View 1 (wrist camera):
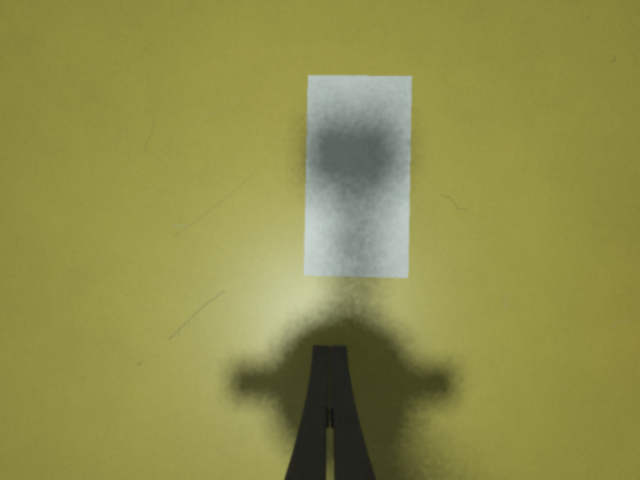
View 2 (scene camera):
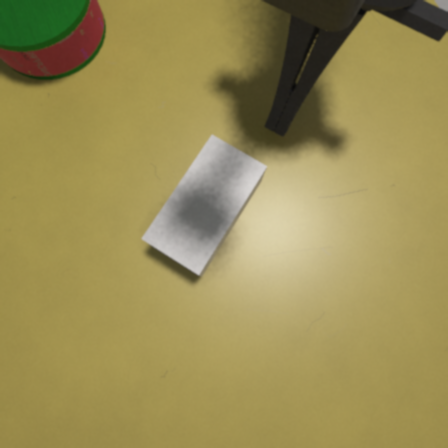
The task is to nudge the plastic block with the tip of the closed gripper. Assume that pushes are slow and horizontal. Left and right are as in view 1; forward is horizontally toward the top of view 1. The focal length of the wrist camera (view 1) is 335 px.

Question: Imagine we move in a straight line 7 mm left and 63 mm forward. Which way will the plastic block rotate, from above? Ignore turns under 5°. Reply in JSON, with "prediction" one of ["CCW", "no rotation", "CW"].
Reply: {"prediction": "CW"}
